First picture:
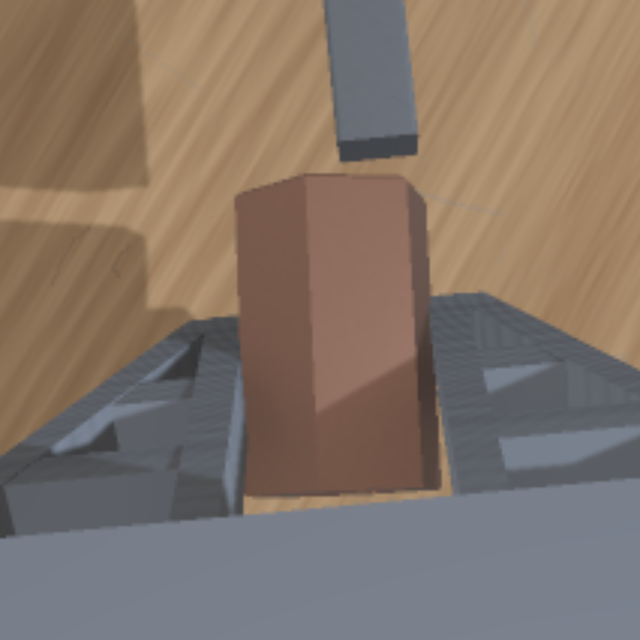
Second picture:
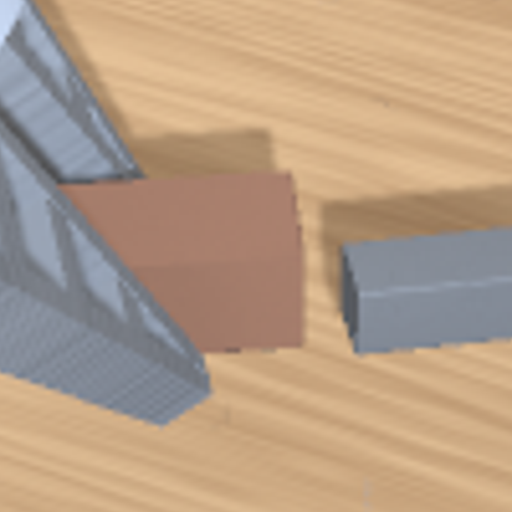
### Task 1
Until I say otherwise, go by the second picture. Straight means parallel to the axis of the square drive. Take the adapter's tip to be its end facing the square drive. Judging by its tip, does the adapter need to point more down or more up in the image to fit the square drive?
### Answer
up
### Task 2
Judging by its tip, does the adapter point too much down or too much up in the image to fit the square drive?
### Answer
down
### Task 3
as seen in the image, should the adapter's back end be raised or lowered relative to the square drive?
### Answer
it should be lowered.
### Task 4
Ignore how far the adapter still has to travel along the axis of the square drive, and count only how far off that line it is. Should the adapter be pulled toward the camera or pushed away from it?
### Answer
pulled
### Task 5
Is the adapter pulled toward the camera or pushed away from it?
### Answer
pushed
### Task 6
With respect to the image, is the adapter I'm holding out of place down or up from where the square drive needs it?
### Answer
up
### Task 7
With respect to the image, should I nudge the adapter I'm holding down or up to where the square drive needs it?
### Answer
down
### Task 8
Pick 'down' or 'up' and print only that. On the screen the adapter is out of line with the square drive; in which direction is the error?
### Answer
up
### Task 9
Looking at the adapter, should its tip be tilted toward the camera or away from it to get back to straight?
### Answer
away
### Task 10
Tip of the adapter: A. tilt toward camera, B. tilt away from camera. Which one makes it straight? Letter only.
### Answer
B
